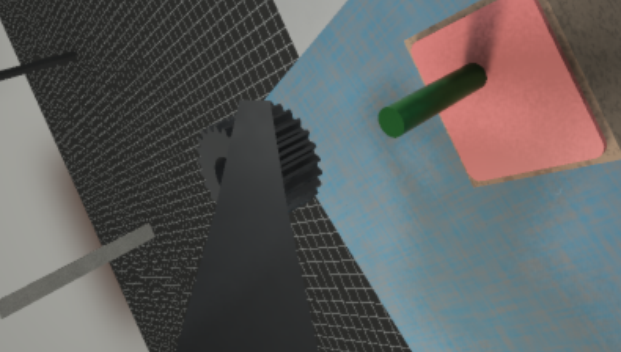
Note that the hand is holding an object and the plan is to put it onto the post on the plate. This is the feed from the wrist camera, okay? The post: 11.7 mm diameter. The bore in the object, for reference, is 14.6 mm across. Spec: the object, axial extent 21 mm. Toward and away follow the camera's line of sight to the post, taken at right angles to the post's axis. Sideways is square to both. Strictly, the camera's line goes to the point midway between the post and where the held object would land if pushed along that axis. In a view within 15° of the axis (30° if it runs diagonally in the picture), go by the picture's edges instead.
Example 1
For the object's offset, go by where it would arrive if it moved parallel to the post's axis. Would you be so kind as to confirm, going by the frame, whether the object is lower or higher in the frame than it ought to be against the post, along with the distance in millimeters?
Higher, 8 mm
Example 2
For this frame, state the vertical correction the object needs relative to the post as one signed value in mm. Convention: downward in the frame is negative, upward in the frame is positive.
-8 mm
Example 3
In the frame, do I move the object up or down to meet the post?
down
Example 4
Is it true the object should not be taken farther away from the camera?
Yes
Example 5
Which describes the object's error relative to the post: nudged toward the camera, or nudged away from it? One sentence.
It's nudged away from the camera.
